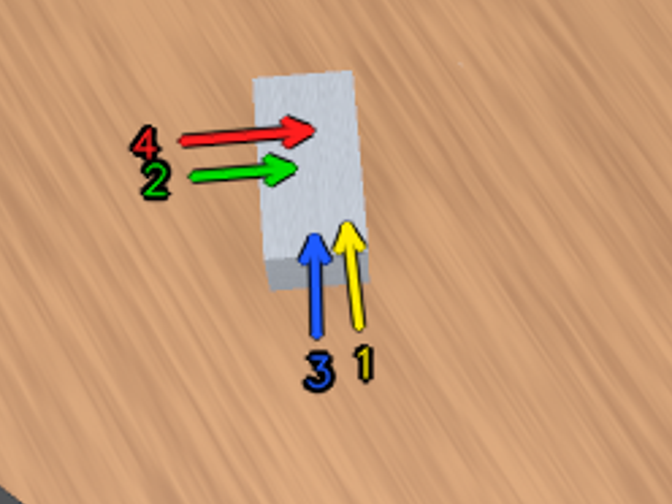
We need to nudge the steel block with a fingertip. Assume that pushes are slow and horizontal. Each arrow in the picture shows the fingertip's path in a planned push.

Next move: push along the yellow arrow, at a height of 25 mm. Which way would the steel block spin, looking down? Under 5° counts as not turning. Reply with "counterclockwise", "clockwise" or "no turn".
counterclockwise
